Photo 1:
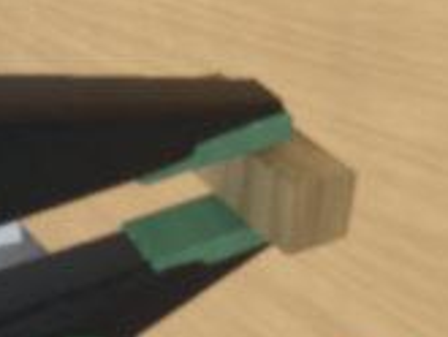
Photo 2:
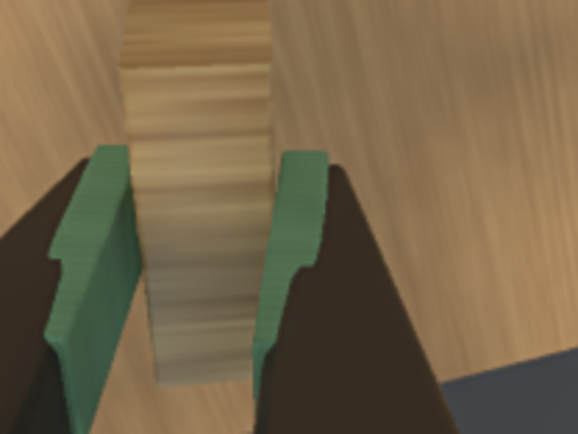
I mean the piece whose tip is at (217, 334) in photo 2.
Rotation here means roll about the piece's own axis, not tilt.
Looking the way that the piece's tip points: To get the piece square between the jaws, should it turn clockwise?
Yes

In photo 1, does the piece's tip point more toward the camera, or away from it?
Toward

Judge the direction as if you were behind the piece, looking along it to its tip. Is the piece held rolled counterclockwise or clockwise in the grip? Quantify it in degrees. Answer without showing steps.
8° counterclockwise
